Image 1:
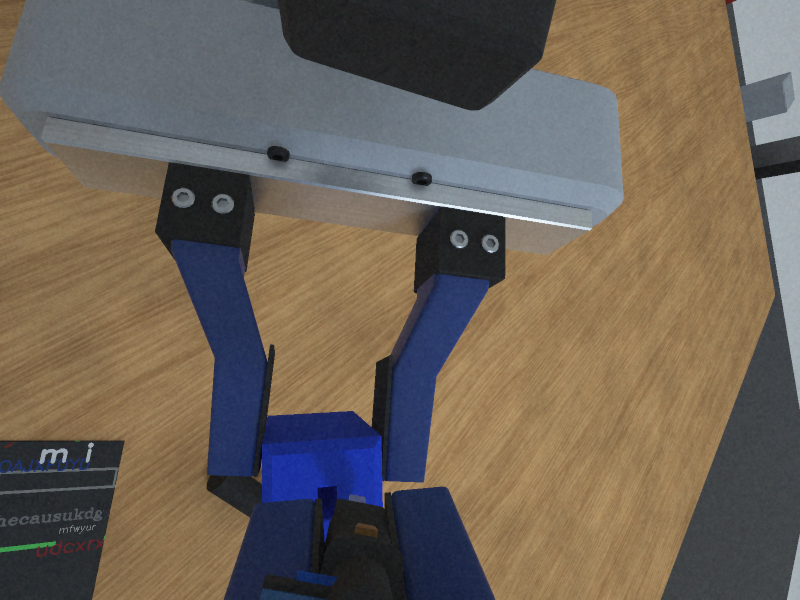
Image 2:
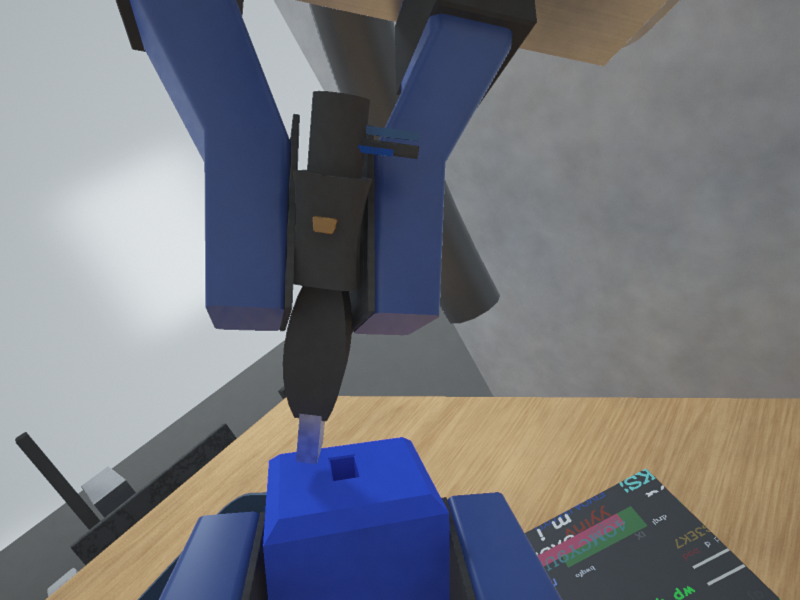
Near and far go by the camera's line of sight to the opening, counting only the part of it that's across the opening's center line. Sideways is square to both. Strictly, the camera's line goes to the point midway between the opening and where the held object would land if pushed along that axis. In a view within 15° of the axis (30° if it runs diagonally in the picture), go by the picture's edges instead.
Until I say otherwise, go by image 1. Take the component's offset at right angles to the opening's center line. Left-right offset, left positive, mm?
-4.4 mm
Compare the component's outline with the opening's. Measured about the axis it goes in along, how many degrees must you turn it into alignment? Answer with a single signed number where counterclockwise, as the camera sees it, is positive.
+13 degrees
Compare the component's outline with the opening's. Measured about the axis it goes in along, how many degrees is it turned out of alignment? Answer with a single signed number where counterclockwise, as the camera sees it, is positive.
-13 degrees
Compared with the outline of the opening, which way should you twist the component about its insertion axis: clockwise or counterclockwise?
Twist it counterclockwise.
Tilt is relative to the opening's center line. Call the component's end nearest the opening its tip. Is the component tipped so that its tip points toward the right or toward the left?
Its tip points toward the right.
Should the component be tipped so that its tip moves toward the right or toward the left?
Its tip should move toward the left.
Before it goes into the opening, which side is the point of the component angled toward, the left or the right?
It's angled toward the right.
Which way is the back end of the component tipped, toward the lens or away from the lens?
Toward the lens
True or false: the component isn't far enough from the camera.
False
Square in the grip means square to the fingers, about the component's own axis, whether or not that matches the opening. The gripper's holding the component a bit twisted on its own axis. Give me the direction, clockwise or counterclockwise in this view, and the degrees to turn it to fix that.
Counterclockwise, 15°
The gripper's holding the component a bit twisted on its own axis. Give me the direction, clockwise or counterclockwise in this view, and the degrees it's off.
Clockwise, 15°
